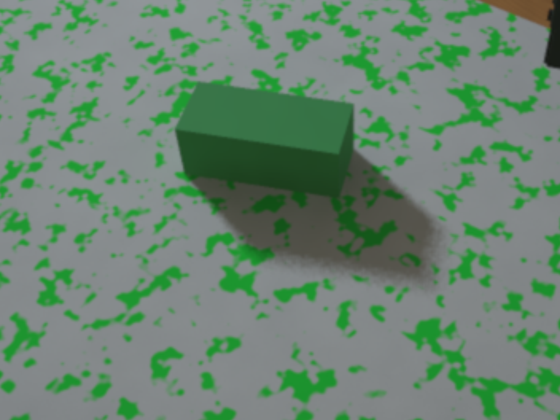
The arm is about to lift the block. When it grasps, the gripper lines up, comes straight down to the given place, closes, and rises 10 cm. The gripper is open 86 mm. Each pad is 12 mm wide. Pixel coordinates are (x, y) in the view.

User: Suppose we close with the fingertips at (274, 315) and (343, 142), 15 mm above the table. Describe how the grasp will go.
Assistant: A finger hits the block on the way in.
